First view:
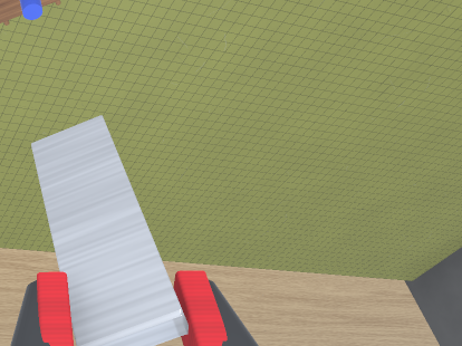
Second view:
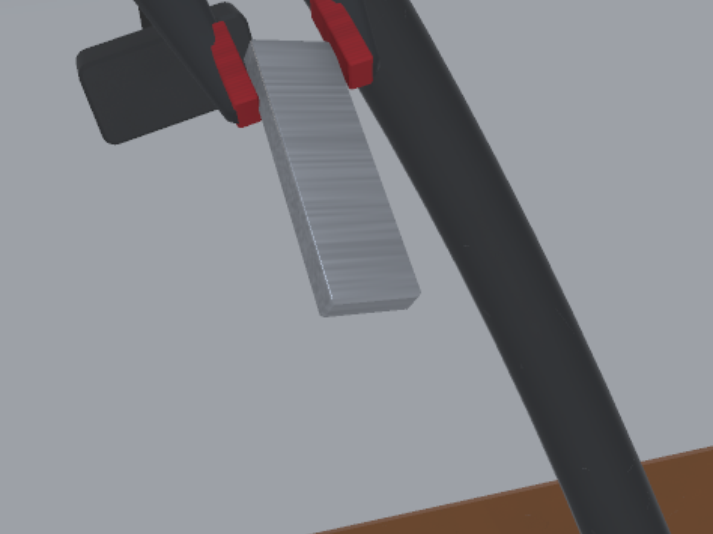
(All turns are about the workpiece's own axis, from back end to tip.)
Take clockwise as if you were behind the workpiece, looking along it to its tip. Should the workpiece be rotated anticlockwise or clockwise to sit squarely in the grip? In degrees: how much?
21.8° clockwise
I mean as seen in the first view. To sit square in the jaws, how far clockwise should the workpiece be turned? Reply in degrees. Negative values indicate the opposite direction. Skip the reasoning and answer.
+21.8
